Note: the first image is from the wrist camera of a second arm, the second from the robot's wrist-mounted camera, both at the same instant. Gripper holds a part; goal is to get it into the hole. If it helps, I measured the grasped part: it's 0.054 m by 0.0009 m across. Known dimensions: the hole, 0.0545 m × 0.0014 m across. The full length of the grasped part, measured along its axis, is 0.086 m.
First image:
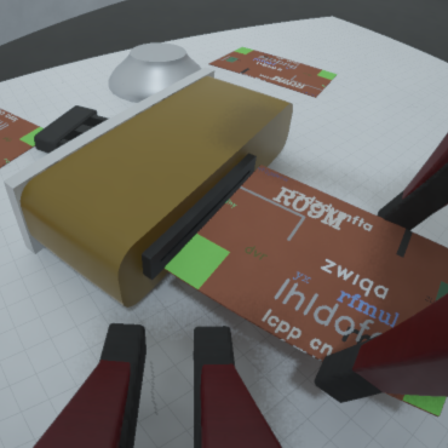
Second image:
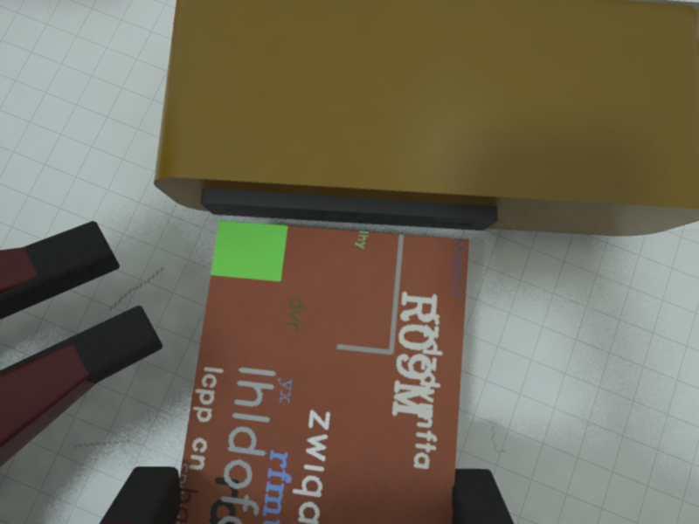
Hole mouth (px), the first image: x=211, y=210
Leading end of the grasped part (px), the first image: x=218, y=211
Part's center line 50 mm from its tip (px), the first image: x=360, y=282
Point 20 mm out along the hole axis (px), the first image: x=264, y=236
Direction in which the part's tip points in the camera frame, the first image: [-0.80, -0.37, 0.48]
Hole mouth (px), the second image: x=349, y=217
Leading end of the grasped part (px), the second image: x=340, y=229
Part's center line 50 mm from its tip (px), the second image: x=313, y=476
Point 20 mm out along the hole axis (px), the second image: x=344, y=307
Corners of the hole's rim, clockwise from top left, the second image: x=229, y=209, x=467, y=223, x=465, y=225, x=231, y=211
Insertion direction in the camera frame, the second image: [0.06, -0.99, 0.14]
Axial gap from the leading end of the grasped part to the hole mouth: 3.6 mm
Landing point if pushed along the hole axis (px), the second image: x=341, y=213
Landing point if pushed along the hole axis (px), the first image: x=208, y=206
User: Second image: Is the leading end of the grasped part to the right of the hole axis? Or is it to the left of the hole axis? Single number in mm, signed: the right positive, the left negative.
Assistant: -1.7
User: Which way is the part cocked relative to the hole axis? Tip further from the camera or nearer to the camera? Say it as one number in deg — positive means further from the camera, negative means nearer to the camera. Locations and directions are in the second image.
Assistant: 1
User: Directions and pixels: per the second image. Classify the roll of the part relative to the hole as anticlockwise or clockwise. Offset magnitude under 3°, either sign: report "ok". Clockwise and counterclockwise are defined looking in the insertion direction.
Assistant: Anticlockwise
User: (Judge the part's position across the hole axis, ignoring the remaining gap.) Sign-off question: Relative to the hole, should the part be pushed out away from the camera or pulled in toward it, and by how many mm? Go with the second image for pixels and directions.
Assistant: Out away from the camera, 3.0 mm
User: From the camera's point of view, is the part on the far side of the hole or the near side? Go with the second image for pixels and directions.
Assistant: The near side
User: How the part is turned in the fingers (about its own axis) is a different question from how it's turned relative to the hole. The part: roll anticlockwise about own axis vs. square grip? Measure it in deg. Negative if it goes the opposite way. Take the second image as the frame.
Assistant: 7
